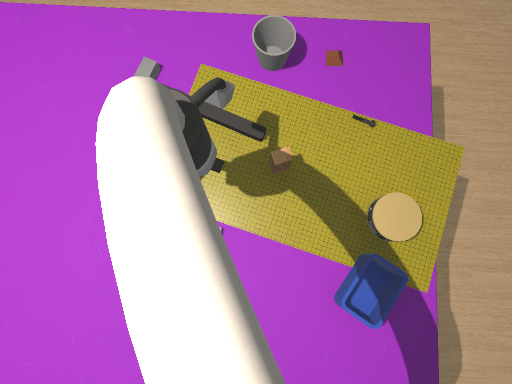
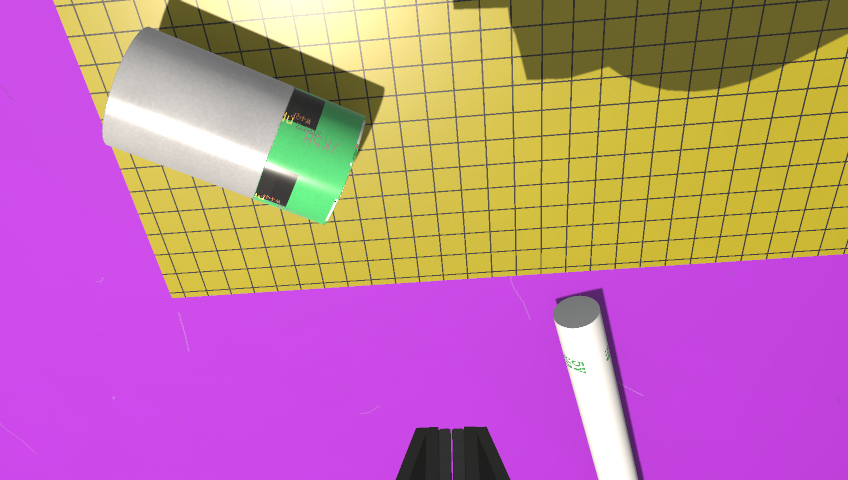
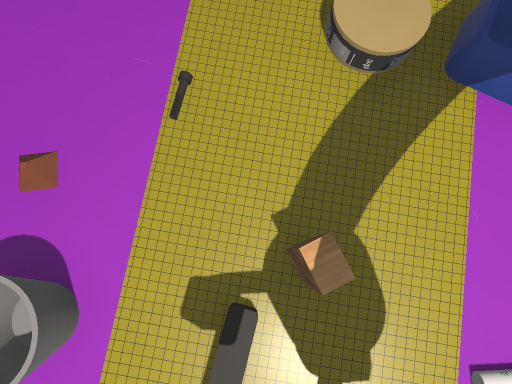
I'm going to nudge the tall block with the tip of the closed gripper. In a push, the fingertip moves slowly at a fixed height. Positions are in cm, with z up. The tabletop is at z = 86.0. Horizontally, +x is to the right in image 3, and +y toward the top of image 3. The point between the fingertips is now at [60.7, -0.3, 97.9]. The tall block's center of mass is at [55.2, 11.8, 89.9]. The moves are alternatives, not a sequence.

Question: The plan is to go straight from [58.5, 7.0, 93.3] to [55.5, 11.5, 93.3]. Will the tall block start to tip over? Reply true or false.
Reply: true

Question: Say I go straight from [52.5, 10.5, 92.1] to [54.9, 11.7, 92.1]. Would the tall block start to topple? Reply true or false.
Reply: true

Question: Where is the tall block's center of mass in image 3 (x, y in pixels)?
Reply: [315, 261]

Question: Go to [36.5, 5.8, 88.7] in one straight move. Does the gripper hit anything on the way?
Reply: Yes.
